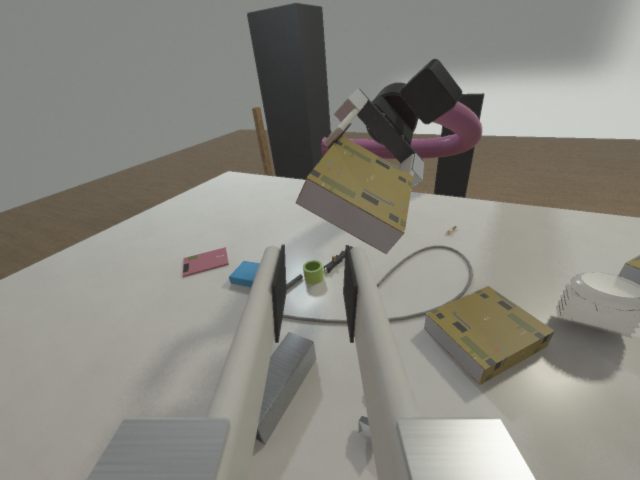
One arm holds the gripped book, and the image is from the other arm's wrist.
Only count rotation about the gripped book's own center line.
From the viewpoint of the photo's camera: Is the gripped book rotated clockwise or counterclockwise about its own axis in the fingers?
Counterclockwise
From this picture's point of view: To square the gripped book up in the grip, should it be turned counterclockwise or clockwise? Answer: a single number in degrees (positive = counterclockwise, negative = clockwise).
-17
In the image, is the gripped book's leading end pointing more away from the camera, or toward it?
Toward
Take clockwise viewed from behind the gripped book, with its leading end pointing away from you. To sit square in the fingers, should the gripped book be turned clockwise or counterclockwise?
Counterclockwise
